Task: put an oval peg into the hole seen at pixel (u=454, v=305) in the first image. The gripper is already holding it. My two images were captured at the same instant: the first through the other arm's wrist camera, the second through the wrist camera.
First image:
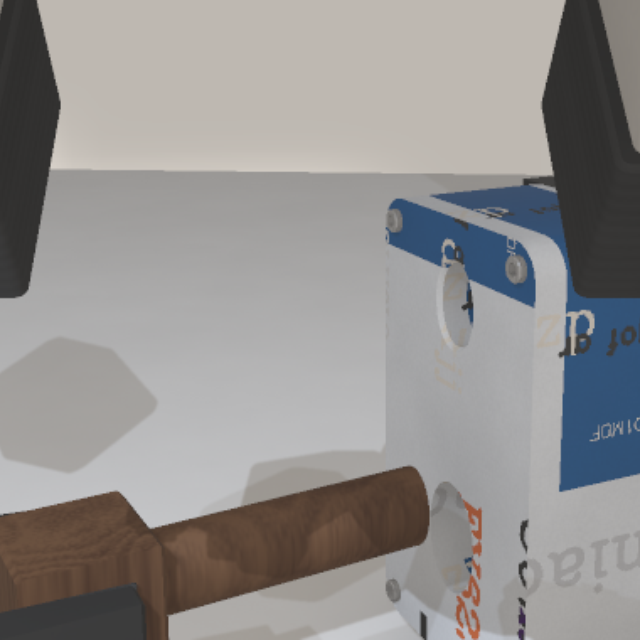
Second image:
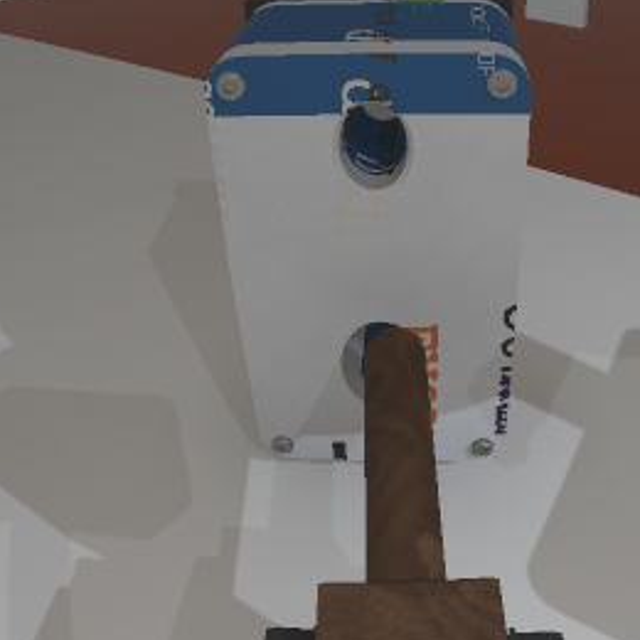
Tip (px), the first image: (413, 505)
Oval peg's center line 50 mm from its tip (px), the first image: (197, 562)
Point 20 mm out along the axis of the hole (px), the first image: (370, 317)
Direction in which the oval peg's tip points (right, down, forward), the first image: [0.89, -0.12, 0.44]
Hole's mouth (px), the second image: (372, 149)
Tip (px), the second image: (395, 361)
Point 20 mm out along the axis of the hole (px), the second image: (365, 201)
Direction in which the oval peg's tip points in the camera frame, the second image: [-0.06, -0.52, 0.85]
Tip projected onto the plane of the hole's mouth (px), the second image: (397, 325)
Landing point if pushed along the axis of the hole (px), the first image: (460, 495)
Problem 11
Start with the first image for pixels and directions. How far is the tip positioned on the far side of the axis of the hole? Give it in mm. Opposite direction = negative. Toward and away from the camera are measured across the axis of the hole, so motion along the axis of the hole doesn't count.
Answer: 13.9
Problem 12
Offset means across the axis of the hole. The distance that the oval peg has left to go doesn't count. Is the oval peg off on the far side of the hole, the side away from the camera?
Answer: Yes
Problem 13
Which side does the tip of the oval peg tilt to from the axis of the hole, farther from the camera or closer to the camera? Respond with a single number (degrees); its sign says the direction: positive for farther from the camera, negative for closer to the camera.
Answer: 3
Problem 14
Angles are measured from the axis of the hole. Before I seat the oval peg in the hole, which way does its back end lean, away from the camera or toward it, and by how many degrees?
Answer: Toward the camera, by 3 degrees.
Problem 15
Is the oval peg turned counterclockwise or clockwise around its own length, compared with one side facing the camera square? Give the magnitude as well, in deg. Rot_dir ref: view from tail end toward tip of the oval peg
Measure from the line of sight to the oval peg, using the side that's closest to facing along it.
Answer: Clockwise, 32°
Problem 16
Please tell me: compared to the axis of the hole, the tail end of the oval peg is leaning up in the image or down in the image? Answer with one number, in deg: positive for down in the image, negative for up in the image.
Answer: 2
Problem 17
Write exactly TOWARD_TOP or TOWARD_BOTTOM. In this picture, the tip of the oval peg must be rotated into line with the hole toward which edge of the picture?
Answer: TOWARD_BOTTOM
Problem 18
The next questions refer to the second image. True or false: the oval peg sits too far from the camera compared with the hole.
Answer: True
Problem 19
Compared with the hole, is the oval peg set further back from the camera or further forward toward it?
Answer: Further back
